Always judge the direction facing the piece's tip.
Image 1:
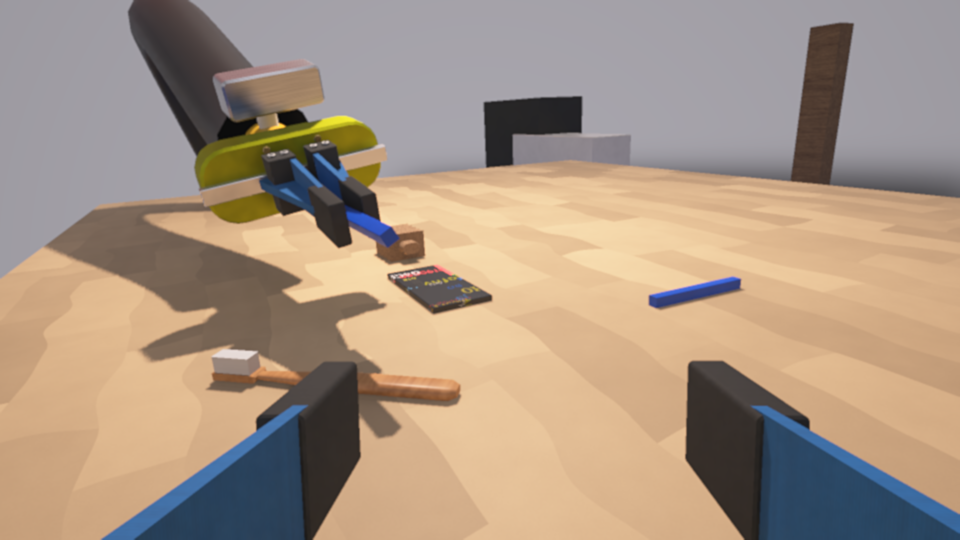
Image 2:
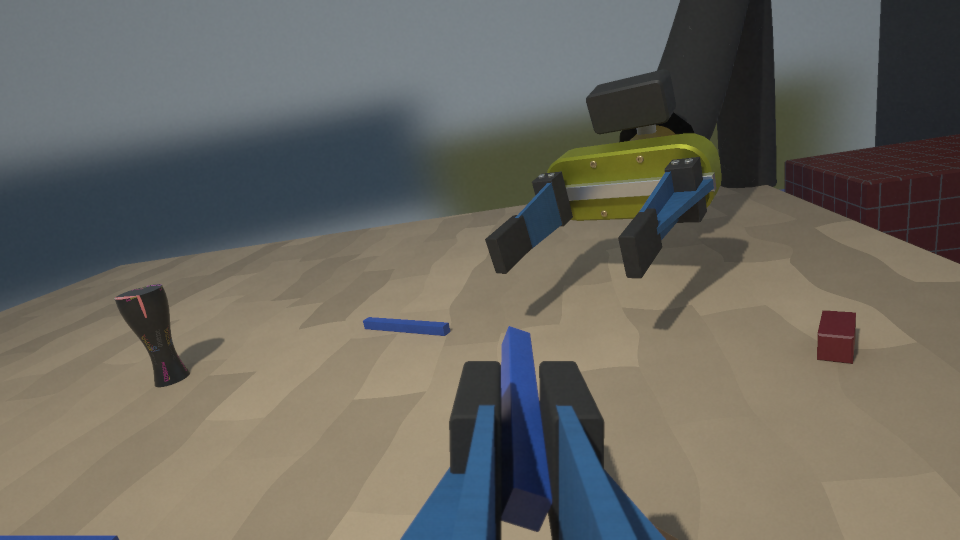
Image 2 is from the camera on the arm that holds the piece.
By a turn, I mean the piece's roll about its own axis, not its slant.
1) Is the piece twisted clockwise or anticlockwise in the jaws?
anticlockwise

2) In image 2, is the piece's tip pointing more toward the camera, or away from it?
away
